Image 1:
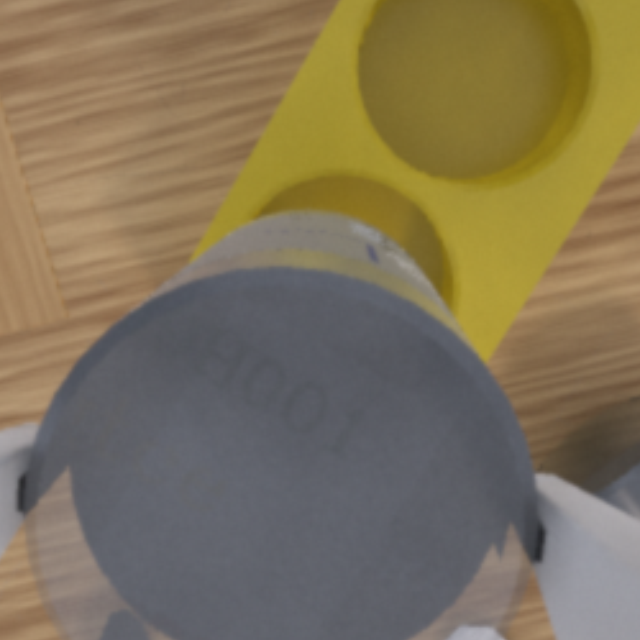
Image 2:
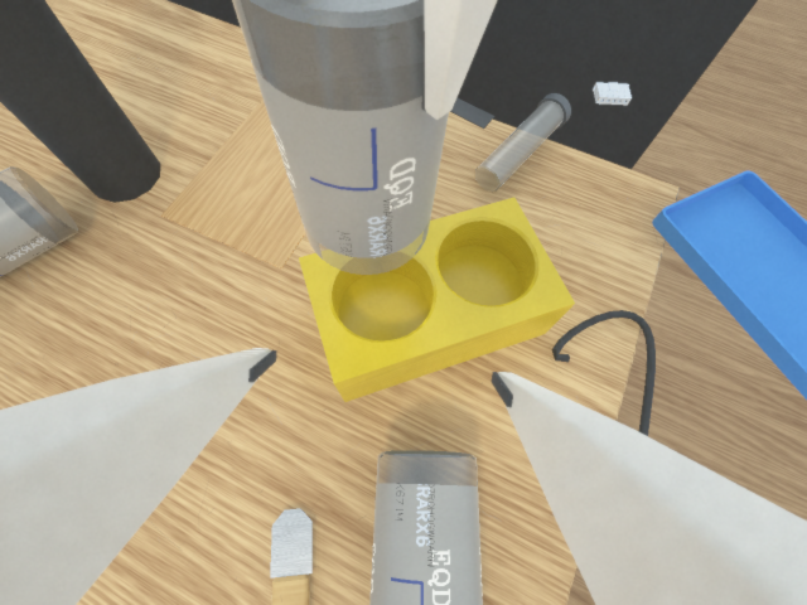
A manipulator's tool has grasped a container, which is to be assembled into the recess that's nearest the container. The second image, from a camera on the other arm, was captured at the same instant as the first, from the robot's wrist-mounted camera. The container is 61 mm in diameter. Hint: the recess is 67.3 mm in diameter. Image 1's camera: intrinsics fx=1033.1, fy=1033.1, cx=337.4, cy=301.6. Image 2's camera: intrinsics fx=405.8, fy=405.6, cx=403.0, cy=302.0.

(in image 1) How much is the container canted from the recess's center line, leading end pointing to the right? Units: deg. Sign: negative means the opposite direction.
-1
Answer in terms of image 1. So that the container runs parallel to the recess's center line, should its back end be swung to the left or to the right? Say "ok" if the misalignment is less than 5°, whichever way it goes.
ok
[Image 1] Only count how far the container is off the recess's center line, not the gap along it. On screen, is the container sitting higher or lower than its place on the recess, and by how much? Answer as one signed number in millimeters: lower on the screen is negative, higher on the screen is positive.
-1.4 mm
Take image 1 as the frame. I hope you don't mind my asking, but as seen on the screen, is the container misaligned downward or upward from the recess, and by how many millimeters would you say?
Downward, 1.4 mm
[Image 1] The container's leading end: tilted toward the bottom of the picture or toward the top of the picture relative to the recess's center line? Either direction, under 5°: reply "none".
none
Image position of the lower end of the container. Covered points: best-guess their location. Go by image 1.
x=307, y=343
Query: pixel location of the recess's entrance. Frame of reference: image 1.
x=339, y=289
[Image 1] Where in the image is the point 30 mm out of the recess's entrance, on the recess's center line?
x=338, y=306
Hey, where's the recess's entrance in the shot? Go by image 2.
x=382, y=291
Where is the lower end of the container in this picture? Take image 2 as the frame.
x=367, y=222
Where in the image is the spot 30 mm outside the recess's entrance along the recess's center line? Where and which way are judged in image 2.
x=381, y=269
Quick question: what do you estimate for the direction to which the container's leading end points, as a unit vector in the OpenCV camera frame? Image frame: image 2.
[-0.04, 0.41, 0.91]
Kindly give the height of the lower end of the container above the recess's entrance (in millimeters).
72.4
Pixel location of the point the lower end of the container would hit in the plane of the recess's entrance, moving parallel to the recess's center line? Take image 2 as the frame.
x=374, y=287
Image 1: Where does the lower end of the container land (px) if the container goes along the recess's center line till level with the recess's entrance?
x=319, y=294
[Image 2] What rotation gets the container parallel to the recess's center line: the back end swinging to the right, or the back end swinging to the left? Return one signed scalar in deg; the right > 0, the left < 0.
-1
